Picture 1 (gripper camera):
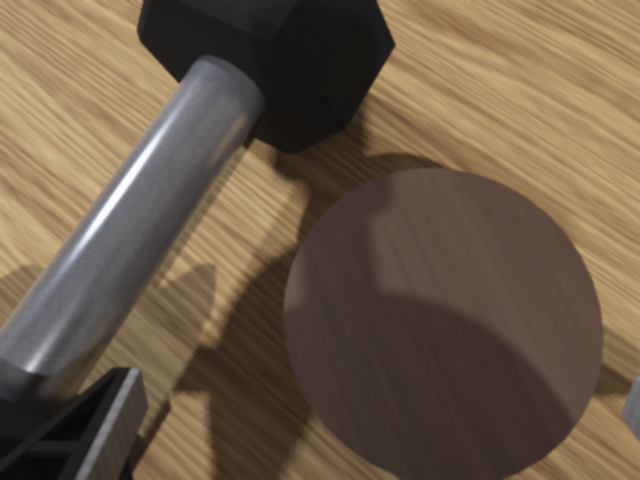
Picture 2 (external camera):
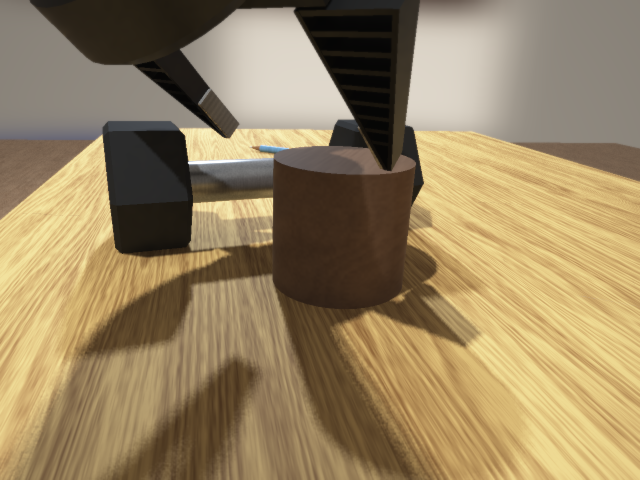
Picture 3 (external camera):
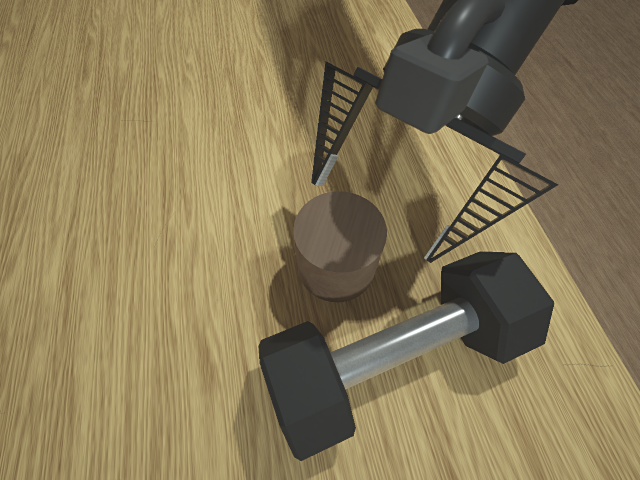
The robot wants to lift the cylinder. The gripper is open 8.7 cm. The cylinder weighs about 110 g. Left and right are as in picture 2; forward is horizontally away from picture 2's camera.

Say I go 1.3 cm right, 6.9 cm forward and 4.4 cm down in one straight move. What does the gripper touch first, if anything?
The cylinder
